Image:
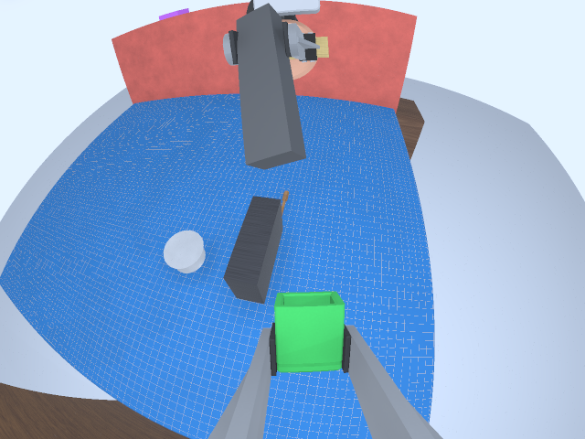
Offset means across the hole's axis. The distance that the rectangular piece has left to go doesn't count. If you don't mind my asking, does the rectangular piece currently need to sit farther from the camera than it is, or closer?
farther

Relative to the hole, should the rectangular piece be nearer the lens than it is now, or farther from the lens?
Farther

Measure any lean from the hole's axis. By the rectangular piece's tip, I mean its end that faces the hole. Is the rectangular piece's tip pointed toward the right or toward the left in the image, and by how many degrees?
Toward the right, 7°

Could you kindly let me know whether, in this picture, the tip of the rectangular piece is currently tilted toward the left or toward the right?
The tip is tilted toward the right.

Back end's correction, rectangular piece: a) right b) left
a

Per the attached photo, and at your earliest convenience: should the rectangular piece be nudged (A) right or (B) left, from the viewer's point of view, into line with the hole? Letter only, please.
A

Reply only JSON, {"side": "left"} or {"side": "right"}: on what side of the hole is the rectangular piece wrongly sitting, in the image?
{"side": "left"}
